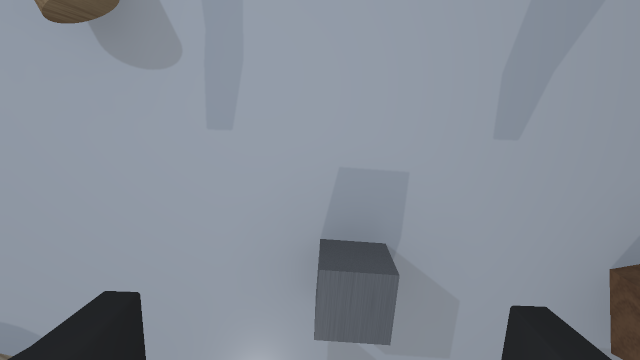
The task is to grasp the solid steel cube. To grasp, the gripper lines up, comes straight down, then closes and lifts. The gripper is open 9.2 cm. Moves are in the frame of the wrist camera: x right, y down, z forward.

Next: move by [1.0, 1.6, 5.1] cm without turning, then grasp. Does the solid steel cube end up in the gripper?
Yes.

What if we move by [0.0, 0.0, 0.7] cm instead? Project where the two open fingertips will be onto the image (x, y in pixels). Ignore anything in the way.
[156, 322] and [490, 334]

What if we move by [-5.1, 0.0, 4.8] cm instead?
[77, 279] and [310, 287]

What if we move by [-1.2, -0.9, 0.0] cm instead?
[96, 296] and [456, 309]
